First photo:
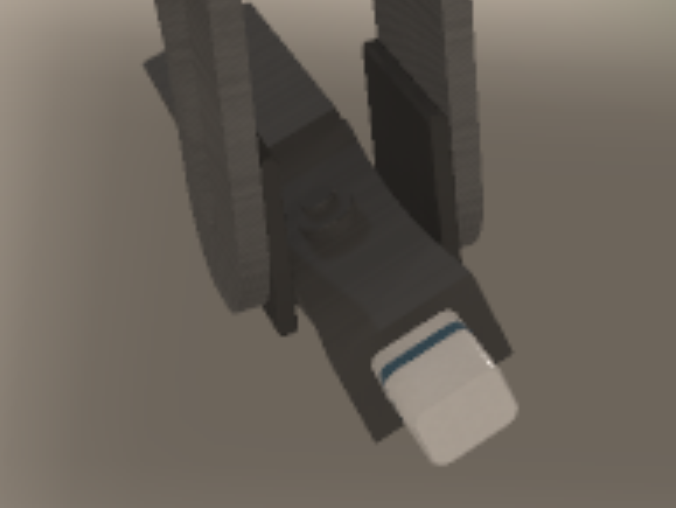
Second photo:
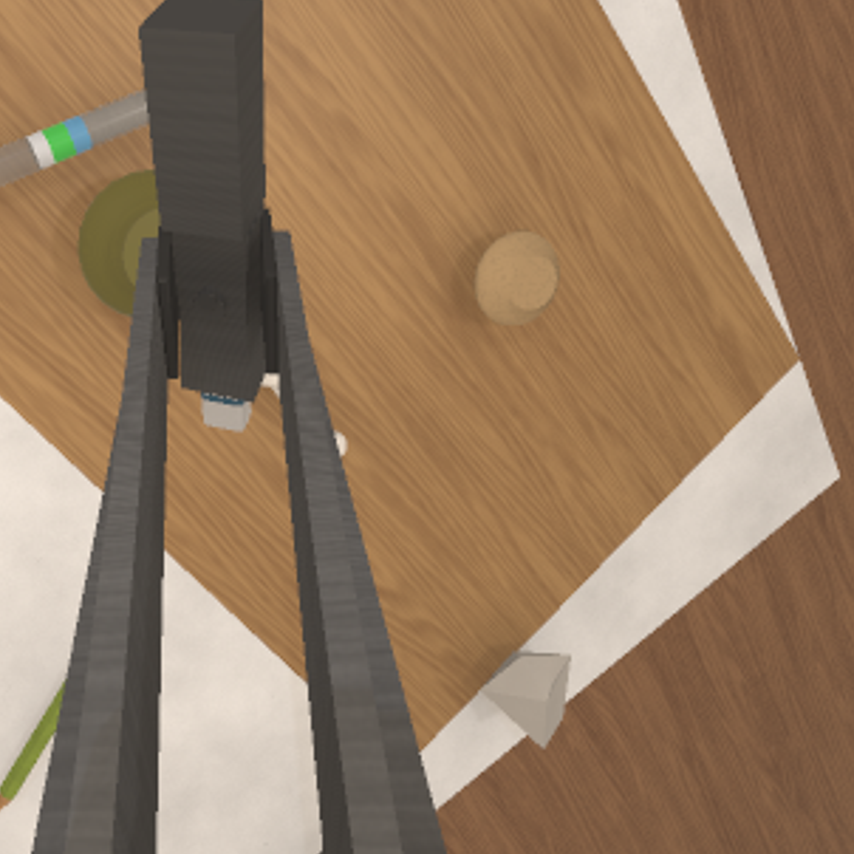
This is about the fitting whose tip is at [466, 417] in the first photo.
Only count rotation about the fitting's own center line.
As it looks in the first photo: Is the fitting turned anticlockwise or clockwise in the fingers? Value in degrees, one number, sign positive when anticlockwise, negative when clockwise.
18.9

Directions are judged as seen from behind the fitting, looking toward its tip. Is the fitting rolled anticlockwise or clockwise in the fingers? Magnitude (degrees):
Clockwise, 18.9°

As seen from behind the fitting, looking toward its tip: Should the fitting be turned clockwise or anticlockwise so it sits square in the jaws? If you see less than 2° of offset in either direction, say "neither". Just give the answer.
Anticlockwise
